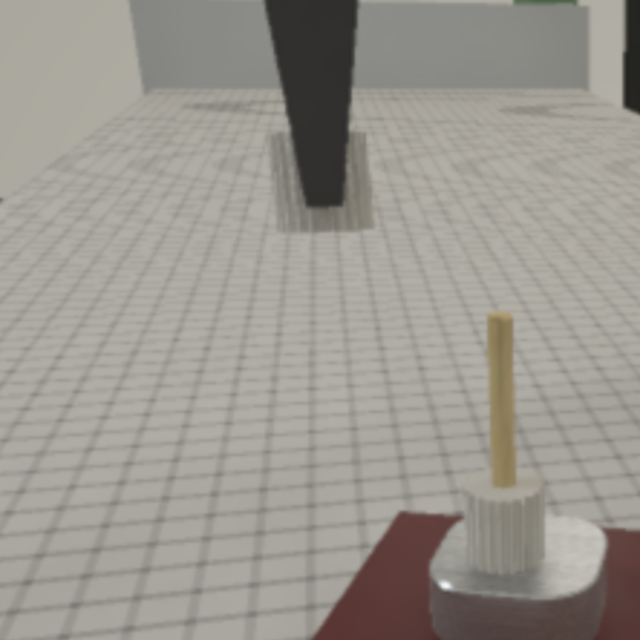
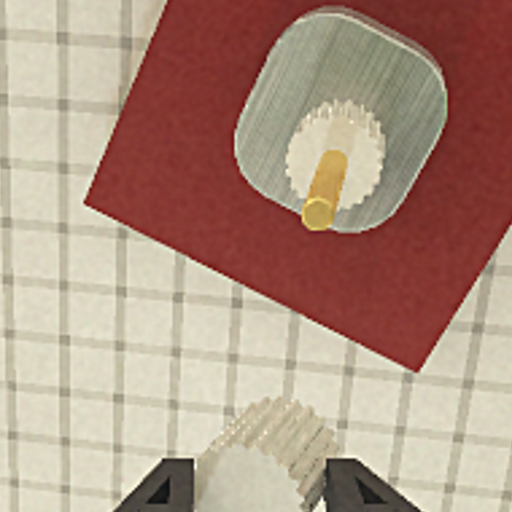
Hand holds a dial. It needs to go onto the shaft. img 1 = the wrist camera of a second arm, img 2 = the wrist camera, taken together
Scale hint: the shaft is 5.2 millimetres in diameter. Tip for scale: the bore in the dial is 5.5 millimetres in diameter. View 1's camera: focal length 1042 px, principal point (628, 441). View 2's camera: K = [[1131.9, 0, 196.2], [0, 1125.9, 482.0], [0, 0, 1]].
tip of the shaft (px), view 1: (499, 314)
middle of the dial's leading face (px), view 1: (327, 231)
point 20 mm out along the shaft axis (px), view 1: (496, 215)
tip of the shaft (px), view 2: (317, 215)
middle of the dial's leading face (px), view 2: (284, 449)
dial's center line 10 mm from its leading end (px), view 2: (262, 477)
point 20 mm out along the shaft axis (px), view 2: (306, 250)
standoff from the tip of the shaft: 17.7 mm
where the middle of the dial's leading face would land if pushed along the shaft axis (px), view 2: (295, 404)
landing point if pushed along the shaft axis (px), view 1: (335, 322)
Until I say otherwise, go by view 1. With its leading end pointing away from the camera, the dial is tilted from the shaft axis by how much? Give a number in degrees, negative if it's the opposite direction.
-13
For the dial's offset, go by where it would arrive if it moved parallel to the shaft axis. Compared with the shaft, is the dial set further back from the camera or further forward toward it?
Further forward
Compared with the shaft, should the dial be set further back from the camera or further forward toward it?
Further back
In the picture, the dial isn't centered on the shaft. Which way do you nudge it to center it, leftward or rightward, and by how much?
Rightward, 31.8 mm
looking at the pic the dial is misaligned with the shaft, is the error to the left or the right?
to the left
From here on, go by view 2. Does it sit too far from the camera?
Yes.
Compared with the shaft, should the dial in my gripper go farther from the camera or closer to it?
It should go closer to the camera.
